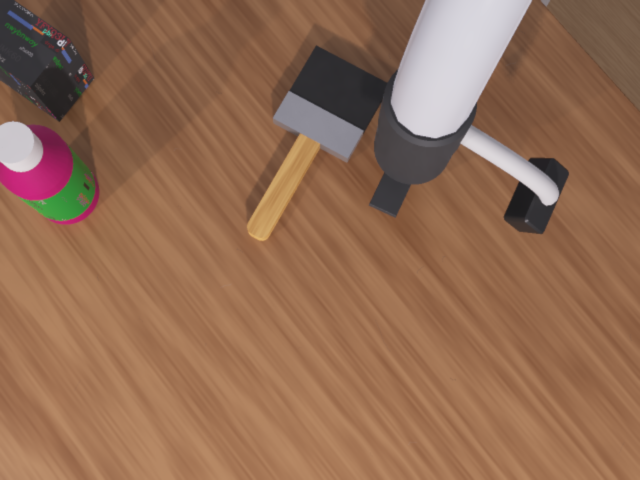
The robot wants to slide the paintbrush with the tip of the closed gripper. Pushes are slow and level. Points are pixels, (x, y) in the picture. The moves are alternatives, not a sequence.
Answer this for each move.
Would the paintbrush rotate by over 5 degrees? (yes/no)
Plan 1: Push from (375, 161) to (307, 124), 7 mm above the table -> no
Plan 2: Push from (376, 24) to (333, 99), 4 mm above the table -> no
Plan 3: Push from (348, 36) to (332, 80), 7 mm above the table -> no
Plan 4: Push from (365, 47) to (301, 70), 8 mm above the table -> yes
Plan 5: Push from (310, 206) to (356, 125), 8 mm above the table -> yes
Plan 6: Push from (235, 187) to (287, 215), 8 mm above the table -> yes
